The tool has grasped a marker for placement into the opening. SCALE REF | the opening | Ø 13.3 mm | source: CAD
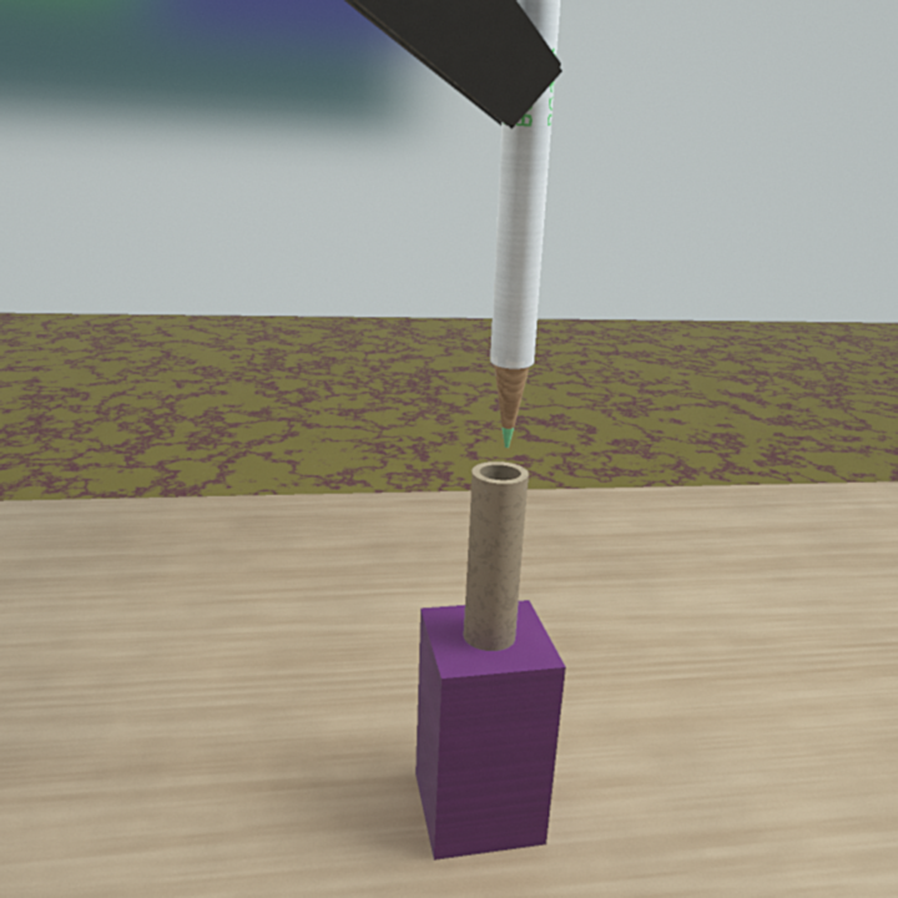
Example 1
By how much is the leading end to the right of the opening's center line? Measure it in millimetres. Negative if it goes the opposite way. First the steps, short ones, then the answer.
Leading end at (506, 447), opening at (500, 472)
Gap along the axis ≈ 9.1 mm
Pushed straight in, it lands at (504, 473)
Its miss has a component of 4.7 px right
Scale that way ≈ 3.17 px/mm
Offset = 4.7 / 3.17 = 1.5 mm
So: +1.5
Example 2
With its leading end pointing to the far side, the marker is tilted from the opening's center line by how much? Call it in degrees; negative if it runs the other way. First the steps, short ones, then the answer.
If it were straight, the marker would be seen about 70° from end-on
It's seen about 64° from end-on
Its tail end leans 70 - 64 = 6° to the near side, so its leading end points to the far side
So: +6
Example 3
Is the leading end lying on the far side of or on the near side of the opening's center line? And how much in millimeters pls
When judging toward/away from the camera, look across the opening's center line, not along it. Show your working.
Leading end at (506, 447), opening at (500, 472)
Gap along the axis ≈ 9.1 mm
Pushed straight in, it lands at (504, 473)
Its miss has a component of 1.2 px to the near side
Scale that way ≈ 1.2 px/mm
Offset = 1.2 / 1.2 = 1.0 mm
So: 1.0 mm to the near side
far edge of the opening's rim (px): (500, 464)
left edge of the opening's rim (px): (479, 470)
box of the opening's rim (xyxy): [479, 464, 521, 480]
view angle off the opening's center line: 68°
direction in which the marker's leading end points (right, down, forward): [-0.02, 0.89, 0.45]
